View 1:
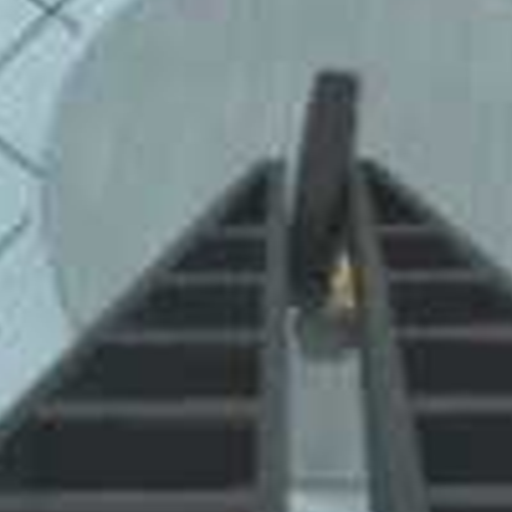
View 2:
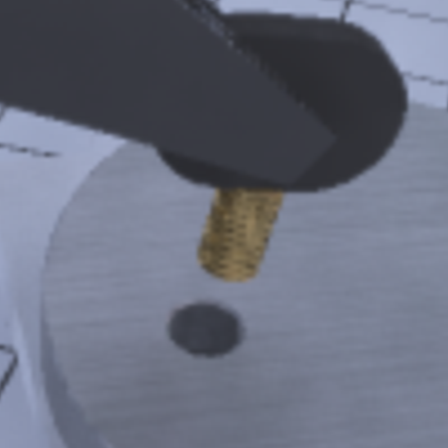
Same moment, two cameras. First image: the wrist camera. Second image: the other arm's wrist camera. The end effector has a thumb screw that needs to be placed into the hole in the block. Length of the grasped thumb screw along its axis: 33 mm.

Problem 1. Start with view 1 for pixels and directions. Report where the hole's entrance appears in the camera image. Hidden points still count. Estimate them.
x=326, y=330
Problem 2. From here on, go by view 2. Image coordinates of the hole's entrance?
x=205, y=327
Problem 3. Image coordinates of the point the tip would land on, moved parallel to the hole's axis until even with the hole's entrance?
x=218, y=315
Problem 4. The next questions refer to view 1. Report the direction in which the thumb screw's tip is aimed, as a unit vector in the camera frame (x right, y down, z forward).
[0.00, 0.62, 0.79]
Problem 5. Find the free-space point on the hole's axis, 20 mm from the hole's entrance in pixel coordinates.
x=339, y=276
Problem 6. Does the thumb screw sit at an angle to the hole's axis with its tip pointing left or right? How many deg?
Right, 6°
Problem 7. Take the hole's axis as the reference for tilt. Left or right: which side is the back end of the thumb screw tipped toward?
Left
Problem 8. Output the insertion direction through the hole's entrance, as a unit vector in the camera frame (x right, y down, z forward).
[-0.07, 0.47, 0.88]
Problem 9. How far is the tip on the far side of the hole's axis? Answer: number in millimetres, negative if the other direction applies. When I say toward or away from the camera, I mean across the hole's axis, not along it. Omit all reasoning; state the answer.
+2.0
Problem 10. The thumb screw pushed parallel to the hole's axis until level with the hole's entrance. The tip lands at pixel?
x=316, y=313
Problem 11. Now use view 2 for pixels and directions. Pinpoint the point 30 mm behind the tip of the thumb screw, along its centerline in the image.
x=294, y=50
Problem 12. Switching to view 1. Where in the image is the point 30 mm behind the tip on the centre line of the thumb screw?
x=324, y=152
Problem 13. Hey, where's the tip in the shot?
x=321, y=289
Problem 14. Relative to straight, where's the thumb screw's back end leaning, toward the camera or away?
It's leaning away from the camera.
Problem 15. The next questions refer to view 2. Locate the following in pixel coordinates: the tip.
x=227, y=263
